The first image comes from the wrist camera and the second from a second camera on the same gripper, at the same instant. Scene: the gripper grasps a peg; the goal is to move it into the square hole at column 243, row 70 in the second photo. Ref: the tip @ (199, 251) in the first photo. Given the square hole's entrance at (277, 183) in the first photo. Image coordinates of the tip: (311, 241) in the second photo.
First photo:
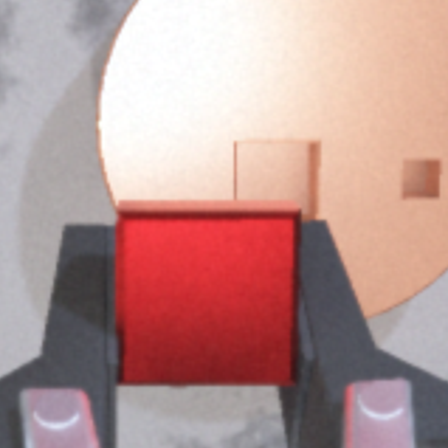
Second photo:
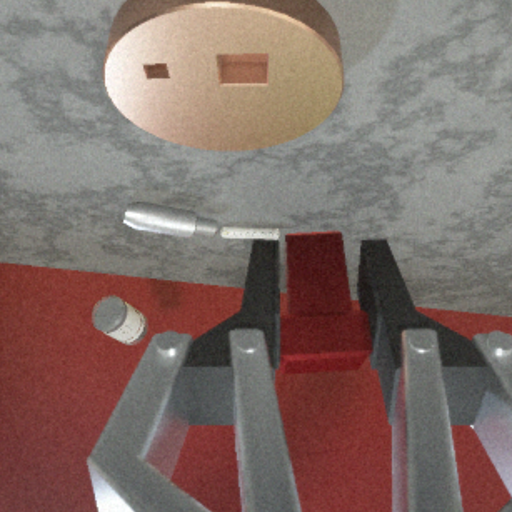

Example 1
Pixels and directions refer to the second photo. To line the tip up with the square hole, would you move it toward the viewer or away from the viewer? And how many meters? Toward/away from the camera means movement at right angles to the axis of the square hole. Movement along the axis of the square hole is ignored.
away, 0.0006 m
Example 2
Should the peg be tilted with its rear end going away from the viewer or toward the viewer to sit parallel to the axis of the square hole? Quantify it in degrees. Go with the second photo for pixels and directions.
toward, 1°
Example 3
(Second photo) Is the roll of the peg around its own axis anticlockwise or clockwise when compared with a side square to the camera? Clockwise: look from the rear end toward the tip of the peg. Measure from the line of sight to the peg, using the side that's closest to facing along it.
clockwise
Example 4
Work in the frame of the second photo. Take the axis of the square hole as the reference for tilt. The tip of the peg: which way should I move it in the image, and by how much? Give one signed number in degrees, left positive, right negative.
-3°
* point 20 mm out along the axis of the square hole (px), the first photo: (294, 199)
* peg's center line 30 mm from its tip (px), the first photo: (208, 302)
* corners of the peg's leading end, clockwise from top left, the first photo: (153, 205), (247, 204), (246, 296), (152, 296)
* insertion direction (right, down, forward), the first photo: [0.01, 0.06, 1.00]
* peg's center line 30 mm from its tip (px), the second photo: (324, 365)
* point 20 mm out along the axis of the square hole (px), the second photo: (241, 121)
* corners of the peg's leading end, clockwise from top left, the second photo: (288, 233), (338, 230), (333, 248), (286, 250)
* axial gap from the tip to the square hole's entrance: 0.0586 m
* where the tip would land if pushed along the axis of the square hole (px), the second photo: (301, 68)
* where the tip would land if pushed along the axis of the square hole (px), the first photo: (176, 188)
